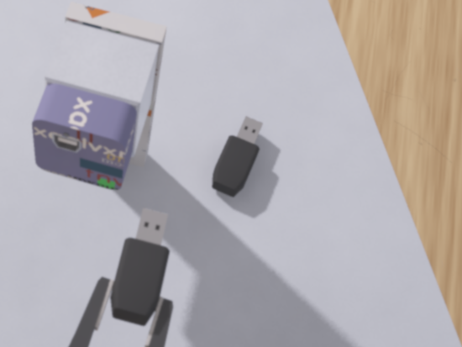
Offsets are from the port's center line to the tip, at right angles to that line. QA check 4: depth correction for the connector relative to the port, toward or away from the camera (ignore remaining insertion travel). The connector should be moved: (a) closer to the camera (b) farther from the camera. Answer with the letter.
b
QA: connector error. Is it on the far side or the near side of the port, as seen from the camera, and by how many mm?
Near side, 5 mm
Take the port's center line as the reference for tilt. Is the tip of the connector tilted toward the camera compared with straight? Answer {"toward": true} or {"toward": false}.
{"toward": false}
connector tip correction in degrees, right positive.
2
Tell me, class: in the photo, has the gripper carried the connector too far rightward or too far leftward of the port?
It has carried it too far rightward.
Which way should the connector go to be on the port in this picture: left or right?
left
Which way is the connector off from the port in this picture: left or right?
right
